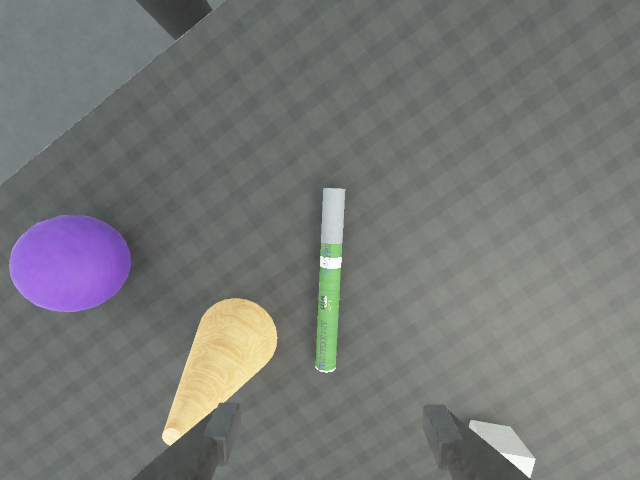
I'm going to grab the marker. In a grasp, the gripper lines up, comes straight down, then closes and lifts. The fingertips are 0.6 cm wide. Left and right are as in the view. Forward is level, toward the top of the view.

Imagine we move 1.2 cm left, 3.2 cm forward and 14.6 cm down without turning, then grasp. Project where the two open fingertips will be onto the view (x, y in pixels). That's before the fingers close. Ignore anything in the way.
(276, 249) and (354, 248)

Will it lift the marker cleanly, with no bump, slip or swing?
Yes.
